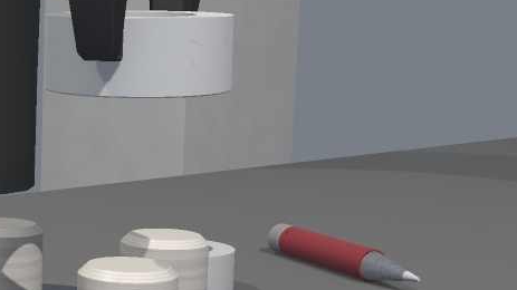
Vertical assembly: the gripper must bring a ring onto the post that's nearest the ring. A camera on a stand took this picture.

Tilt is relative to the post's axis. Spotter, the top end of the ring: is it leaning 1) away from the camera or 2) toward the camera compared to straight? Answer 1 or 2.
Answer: 2
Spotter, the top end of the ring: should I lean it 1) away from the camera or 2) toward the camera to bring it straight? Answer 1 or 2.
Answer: 1
